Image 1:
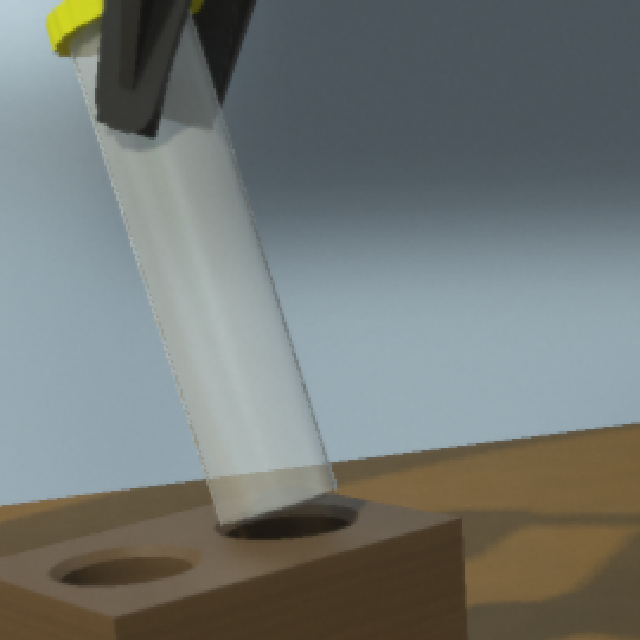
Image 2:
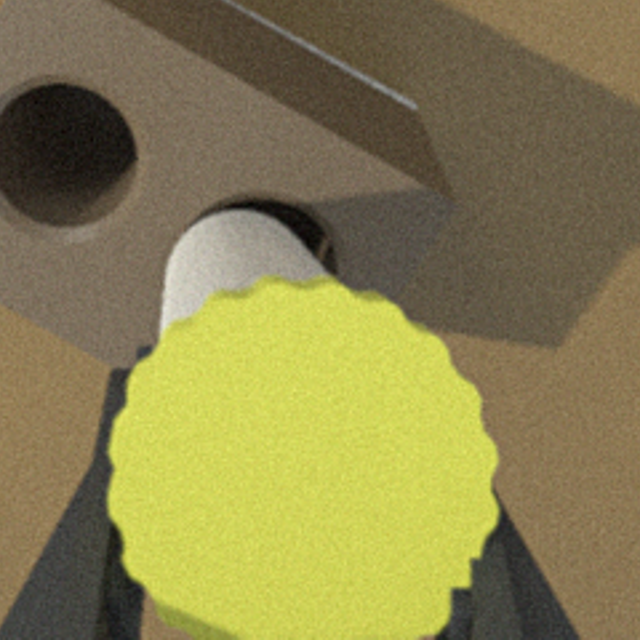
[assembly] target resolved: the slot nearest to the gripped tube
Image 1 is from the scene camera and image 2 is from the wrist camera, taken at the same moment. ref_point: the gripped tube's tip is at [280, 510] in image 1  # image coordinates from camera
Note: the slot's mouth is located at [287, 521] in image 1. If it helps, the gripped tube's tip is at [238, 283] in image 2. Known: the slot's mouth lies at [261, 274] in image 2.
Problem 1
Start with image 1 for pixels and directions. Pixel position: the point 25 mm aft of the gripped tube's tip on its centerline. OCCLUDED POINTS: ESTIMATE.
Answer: [242, 391]

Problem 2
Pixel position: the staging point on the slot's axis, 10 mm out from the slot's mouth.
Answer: [283, 473]

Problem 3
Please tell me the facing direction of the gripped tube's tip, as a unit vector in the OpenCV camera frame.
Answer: [0.31, 0.94, 0.13]

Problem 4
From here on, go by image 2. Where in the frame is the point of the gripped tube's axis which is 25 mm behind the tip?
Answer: [247, 309]

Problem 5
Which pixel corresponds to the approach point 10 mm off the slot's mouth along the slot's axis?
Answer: [260, 299]

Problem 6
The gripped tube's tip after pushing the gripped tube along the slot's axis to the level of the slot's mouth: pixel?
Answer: [239, 276]

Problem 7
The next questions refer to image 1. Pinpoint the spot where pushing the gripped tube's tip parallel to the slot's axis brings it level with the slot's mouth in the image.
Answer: [281, 526]

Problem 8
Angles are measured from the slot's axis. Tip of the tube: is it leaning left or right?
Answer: Right.

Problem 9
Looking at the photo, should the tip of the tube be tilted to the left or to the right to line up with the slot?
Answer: To the left.

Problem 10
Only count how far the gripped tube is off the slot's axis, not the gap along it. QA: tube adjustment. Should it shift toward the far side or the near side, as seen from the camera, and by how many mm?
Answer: Far side, 3.6 mm

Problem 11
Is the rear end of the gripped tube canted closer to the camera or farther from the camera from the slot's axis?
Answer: farther

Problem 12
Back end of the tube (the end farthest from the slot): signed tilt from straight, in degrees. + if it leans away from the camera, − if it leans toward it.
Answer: 11°
